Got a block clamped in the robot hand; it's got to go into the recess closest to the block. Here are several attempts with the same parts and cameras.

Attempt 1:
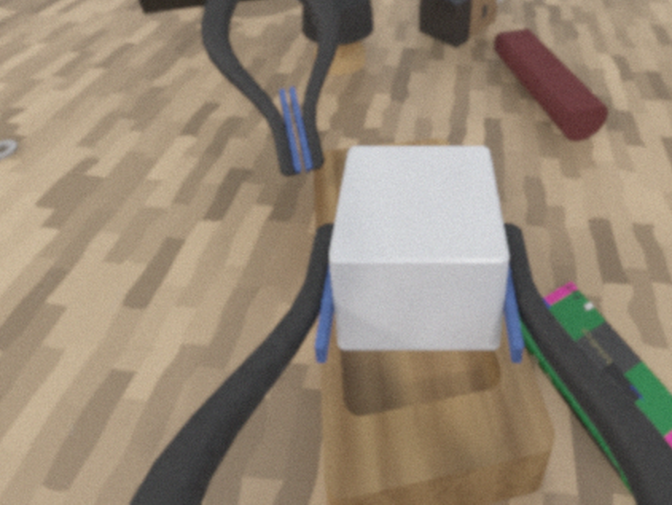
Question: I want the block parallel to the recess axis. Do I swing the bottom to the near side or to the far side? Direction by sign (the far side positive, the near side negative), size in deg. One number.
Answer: 3
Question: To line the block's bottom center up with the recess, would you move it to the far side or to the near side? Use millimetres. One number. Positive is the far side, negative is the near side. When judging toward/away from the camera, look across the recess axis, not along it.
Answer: 7
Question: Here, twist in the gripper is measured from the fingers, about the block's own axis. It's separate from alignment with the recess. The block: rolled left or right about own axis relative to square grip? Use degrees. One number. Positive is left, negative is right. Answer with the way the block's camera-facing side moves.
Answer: 0
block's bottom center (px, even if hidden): [418, 280]
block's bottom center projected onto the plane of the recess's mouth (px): [416, 347]

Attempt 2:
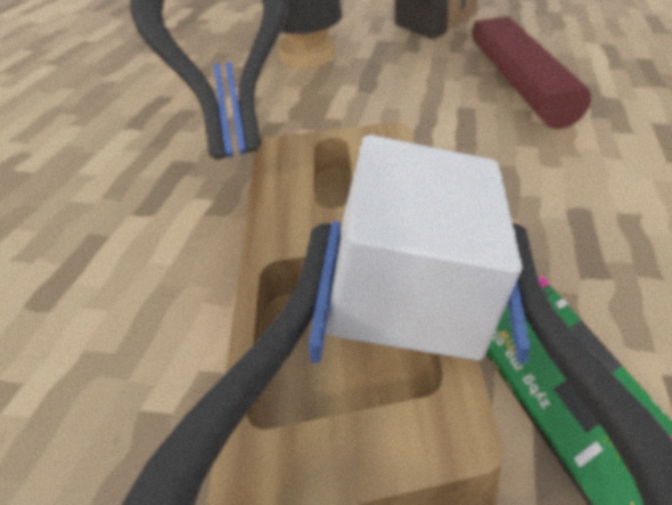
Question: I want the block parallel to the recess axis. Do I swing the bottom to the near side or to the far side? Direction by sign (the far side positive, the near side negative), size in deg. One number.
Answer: 1
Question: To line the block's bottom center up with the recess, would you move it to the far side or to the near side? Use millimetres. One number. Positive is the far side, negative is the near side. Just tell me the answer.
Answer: -6
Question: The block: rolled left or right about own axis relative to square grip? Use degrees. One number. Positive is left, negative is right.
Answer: 0
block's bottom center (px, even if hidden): [406, 281]
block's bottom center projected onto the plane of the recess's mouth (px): [406, 294]

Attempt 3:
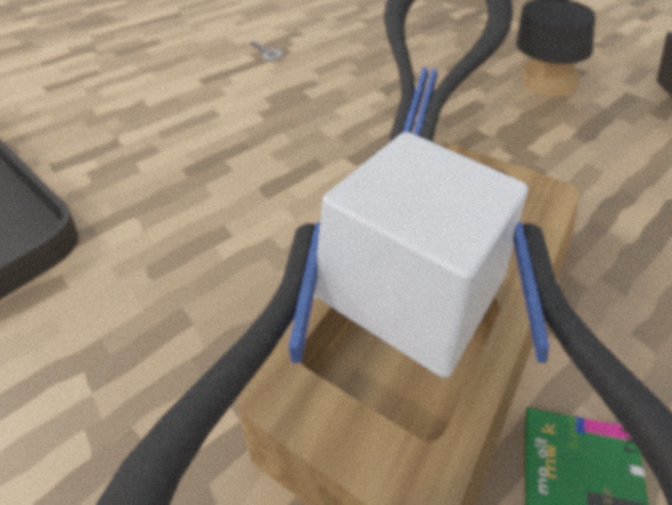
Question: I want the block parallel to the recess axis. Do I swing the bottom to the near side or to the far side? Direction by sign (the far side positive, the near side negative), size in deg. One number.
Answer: 5
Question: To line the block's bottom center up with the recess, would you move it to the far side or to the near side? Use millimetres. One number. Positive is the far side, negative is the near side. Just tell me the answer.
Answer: 2
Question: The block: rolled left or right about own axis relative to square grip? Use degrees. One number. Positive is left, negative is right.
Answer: 29
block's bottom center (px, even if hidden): [414, 283]
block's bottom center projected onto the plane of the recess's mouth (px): [414, 335]

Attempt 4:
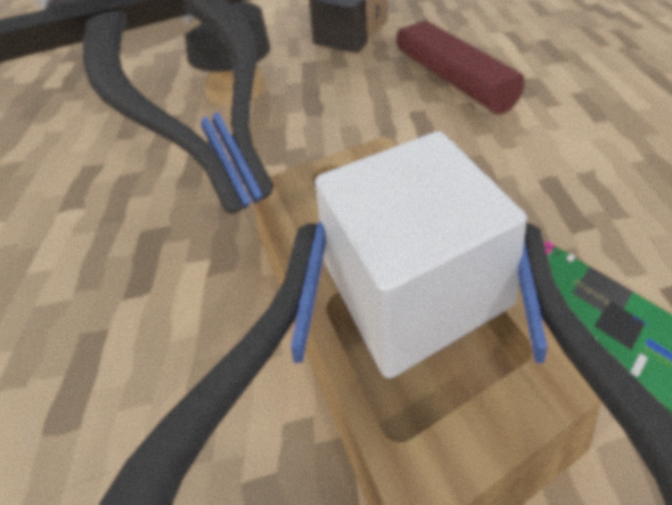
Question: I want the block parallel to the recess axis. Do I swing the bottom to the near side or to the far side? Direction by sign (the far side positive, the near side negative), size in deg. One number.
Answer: 0
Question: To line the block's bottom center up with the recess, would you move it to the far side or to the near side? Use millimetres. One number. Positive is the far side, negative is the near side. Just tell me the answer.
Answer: -1
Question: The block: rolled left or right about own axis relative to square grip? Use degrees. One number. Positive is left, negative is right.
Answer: -31
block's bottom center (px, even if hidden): [416, 280]
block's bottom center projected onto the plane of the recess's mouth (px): [417, 322]

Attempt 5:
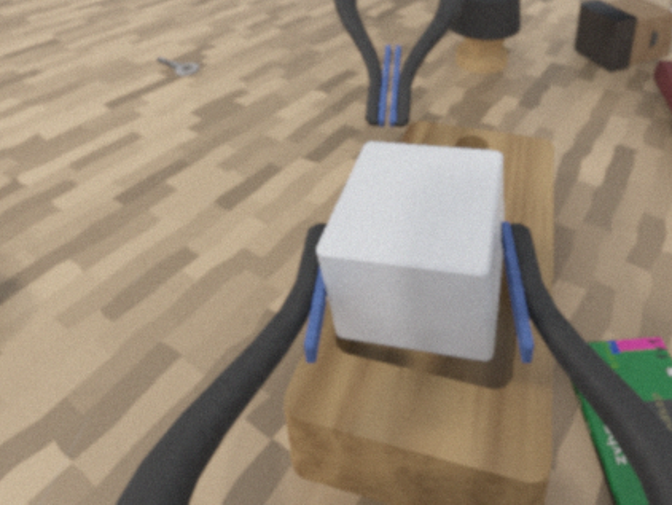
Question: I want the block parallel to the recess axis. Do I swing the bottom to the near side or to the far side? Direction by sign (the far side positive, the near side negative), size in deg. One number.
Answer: -4
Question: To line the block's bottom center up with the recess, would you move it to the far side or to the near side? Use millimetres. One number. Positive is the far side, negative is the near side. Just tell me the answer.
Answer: 1
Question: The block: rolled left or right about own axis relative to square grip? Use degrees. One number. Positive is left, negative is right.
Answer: 12
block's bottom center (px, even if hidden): [426, 279]
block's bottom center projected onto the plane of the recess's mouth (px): [426, 297]

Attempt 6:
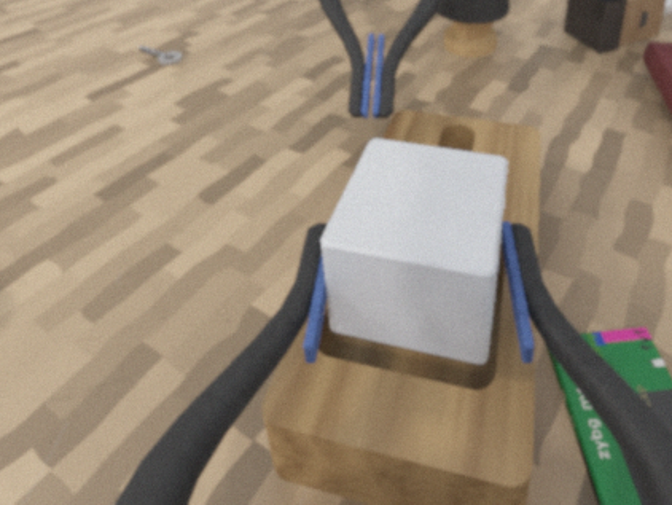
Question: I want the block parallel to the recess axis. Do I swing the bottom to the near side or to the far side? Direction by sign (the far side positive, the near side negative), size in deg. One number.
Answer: 0
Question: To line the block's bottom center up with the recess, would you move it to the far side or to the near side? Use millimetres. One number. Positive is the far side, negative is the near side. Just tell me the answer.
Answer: 0
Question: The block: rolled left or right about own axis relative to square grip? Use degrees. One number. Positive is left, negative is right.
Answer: 13
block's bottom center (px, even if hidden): [422, 280]
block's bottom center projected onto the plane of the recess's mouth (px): [422, 291]

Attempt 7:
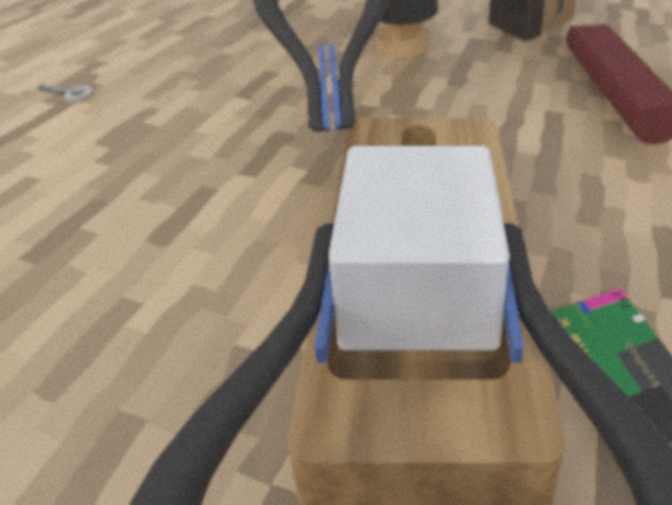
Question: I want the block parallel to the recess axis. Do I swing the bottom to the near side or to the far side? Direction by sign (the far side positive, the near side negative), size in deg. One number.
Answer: 0
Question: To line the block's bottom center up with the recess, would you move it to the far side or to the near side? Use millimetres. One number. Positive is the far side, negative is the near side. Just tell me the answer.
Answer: 0
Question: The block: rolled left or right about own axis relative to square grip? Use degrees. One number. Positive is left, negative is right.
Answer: 0
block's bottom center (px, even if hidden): [418, 280]
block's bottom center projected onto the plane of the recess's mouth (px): [418, 295]

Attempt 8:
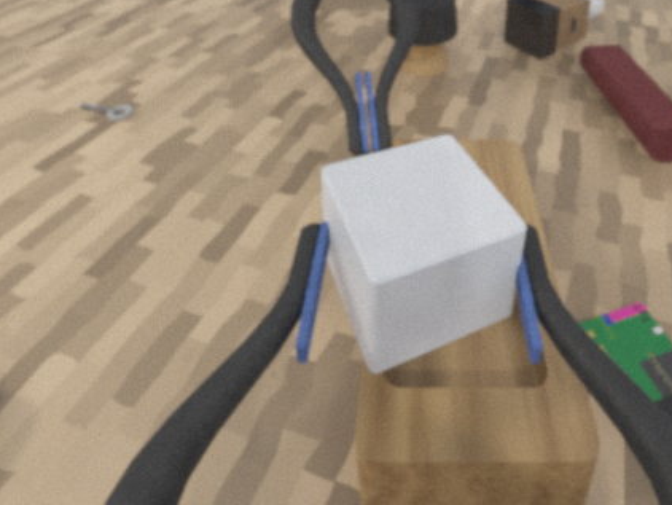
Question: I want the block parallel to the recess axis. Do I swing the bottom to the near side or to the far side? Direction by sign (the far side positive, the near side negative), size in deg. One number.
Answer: 1
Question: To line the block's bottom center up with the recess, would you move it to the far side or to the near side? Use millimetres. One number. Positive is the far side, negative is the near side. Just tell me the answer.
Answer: 10
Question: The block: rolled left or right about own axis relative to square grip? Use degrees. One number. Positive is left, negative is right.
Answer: -25
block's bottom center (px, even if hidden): [413, 280]
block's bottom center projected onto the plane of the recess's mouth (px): [413, 337]
